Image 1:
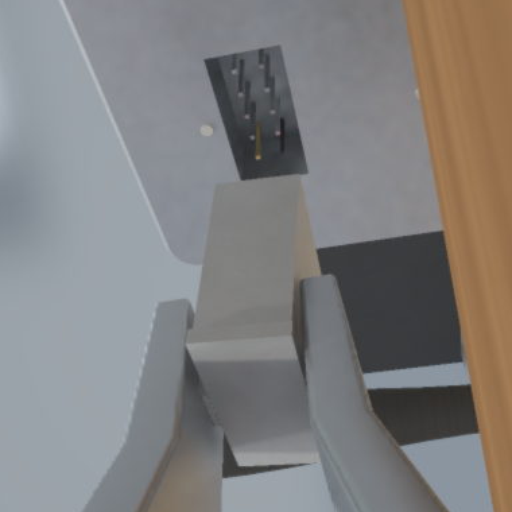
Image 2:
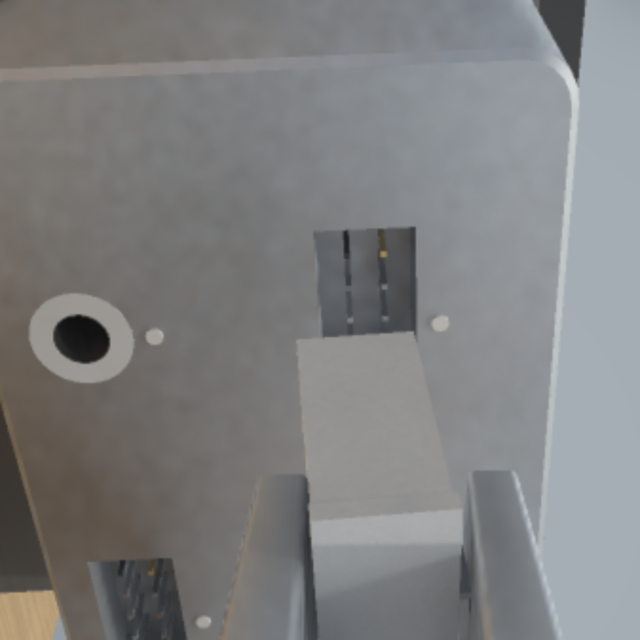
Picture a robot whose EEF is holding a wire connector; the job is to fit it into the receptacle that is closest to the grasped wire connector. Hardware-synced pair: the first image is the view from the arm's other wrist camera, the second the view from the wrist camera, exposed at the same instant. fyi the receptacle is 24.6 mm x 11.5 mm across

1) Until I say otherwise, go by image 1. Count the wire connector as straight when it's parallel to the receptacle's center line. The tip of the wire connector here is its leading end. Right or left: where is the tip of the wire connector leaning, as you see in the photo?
right
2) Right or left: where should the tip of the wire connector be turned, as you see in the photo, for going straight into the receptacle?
left
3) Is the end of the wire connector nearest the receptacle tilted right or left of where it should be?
right
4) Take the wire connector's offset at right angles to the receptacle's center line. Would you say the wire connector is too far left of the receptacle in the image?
No
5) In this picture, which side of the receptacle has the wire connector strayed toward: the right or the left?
It has strayed toward the right.
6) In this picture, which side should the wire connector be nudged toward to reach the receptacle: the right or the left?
It should be nudged toward the left.
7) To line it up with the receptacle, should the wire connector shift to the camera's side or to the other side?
the camera's side
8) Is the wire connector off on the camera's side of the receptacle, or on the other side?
the other side
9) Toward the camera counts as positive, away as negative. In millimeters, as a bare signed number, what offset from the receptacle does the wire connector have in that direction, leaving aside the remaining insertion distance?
-1.7
